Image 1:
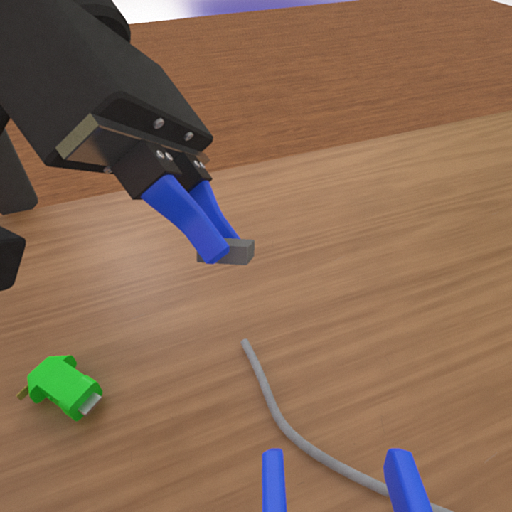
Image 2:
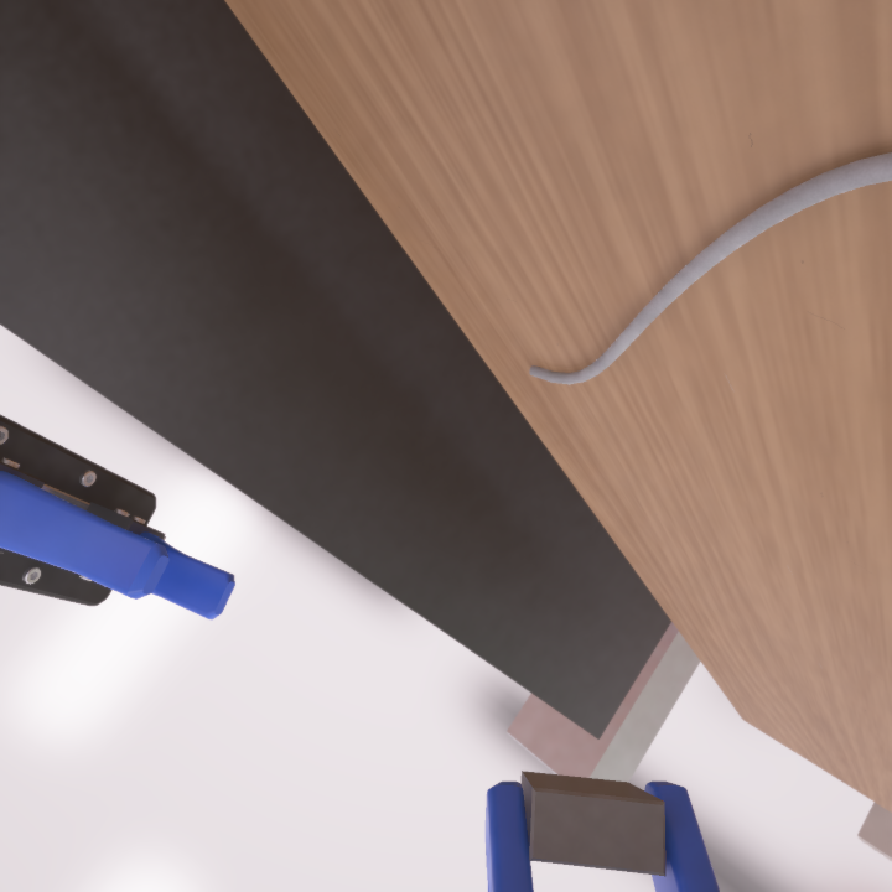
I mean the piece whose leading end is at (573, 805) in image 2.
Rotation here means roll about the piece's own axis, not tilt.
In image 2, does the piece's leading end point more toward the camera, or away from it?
away
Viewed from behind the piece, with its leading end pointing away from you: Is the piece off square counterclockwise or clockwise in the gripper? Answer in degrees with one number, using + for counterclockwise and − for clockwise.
-5
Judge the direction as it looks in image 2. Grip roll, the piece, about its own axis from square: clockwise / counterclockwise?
clockwise
